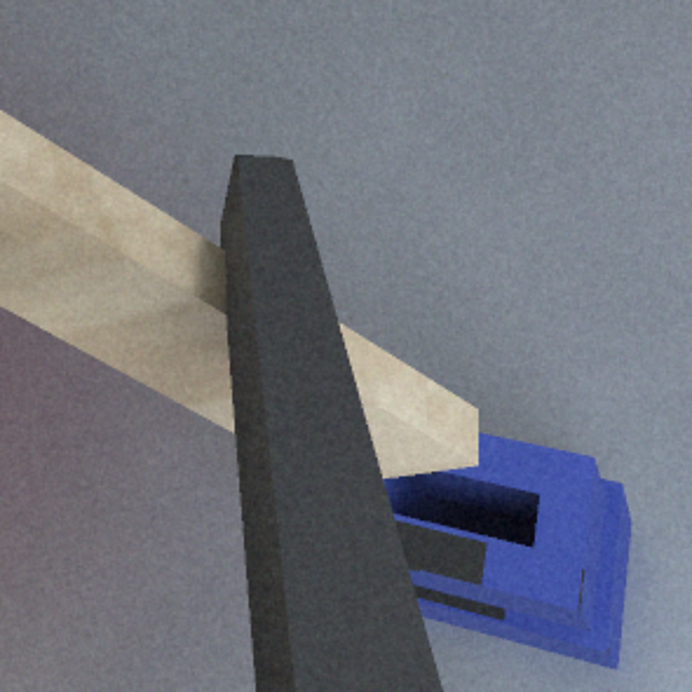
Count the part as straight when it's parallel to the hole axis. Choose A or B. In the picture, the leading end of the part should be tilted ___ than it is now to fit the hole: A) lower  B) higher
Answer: B
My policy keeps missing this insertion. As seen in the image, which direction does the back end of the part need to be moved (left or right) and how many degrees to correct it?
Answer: Right, 26 degrees
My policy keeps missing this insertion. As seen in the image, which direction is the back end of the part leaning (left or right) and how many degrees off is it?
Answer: Left, 26 degrees
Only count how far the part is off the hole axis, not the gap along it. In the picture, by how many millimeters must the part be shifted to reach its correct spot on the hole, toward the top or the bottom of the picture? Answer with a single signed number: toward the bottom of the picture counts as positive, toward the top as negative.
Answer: -1.0 mm
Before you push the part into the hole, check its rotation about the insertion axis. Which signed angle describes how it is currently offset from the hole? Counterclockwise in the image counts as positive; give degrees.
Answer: +12°
